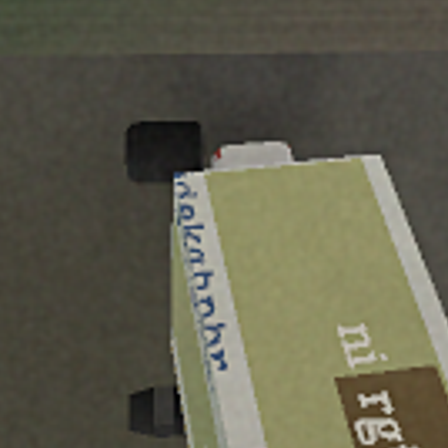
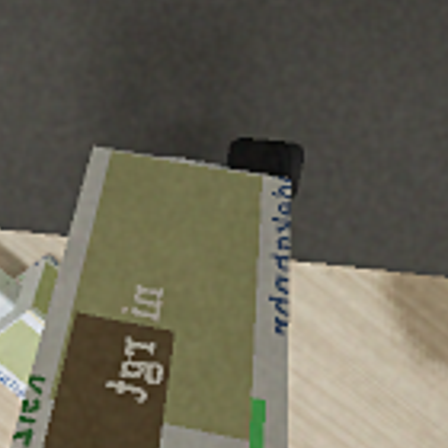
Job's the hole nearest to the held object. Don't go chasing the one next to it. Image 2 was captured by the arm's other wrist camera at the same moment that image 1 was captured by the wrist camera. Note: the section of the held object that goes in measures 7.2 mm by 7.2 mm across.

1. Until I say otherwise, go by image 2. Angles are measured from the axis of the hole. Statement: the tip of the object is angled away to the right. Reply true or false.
true

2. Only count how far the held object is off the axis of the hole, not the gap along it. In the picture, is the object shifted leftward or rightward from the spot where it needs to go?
It's shifted leftward.

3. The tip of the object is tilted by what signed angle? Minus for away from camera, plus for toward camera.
-3°

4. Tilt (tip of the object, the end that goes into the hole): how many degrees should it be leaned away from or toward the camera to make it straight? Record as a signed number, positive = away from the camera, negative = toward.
-3°

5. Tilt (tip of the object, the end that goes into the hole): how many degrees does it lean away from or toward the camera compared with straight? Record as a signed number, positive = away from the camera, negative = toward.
3°
